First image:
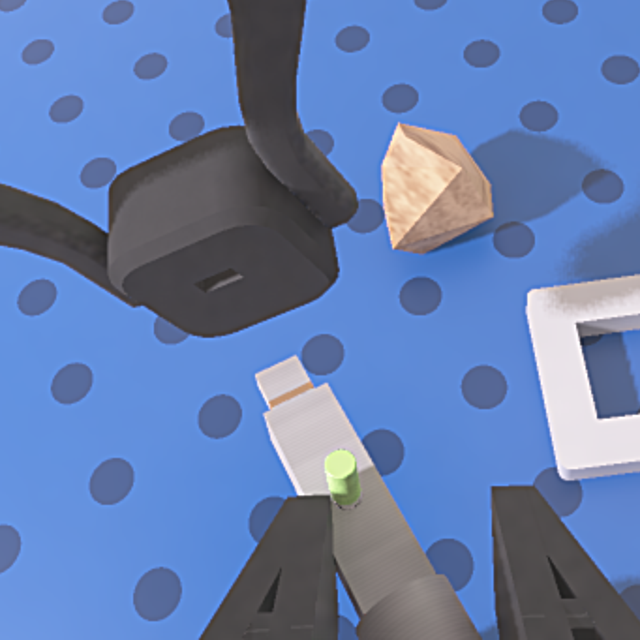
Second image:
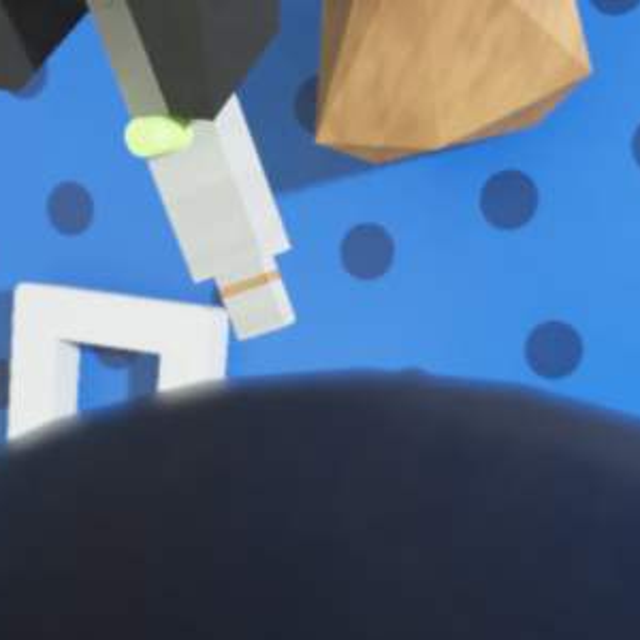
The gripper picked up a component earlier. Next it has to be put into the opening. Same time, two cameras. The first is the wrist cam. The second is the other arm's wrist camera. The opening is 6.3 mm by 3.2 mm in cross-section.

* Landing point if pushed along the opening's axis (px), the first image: (260, 239)
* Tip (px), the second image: (267, 330)
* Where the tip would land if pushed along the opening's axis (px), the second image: (269, 521)
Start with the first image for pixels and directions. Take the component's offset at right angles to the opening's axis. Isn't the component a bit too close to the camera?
Yes
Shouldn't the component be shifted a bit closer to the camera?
No
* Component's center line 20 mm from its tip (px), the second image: (192, 129)
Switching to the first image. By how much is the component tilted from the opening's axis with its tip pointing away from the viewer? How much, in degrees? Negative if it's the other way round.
+11
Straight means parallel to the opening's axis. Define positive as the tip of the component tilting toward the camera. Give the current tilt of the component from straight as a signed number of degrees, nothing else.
-11
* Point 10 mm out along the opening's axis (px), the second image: (366, 418)
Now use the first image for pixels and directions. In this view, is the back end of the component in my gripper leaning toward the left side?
No
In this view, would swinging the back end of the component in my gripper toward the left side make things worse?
No
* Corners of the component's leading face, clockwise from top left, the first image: (254, 374), (296, 354), (298, 366), (257, 385)
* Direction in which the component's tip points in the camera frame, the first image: [-0.46, -0.59, 0.66]
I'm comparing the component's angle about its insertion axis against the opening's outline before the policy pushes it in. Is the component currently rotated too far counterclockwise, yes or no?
No.
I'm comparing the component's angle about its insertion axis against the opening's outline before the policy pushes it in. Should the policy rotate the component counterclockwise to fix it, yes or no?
Yes.
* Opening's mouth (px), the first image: (218, 280)
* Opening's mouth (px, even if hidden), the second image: (365, 510)
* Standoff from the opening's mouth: 19.5 mm
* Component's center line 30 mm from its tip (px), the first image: (392, 587)
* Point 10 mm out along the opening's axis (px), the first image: (223, 343)
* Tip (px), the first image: (276, 370)
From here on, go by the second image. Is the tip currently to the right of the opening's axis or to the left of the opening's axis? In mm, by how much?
Left, 10.1 mm
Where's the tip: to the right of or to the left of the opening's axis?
Left
